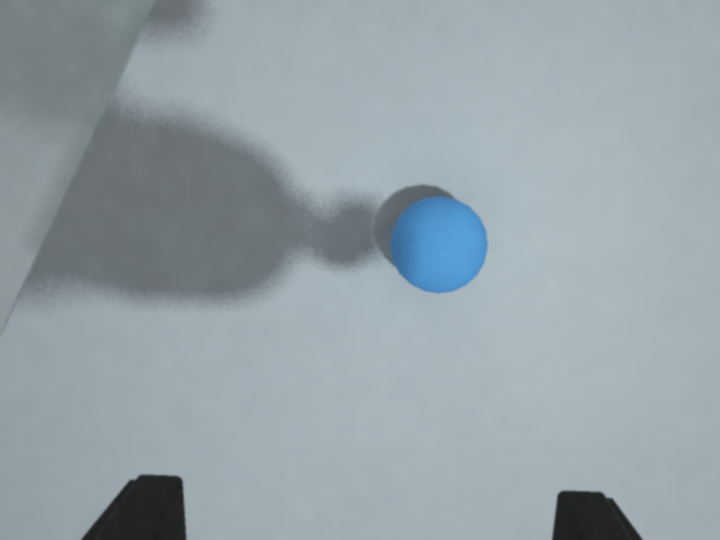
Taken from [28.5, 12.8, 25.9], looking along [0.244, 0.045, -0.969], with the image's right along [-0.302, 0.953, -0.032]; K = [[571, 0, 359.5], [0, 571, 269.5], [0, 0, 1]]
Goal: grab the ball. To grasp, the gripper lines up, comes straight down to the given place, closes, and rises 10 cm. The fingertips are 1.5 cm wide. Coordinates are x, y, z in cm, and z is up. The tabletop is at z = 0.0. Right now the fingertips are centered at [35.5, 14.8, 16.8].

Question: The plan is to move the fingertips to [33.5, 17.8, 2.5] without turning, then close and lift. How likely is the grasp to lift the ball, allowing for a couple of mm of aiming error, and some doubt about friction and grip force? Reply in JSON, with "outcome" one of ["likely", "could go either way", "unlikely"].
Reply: {"outcome": "could go either way"}
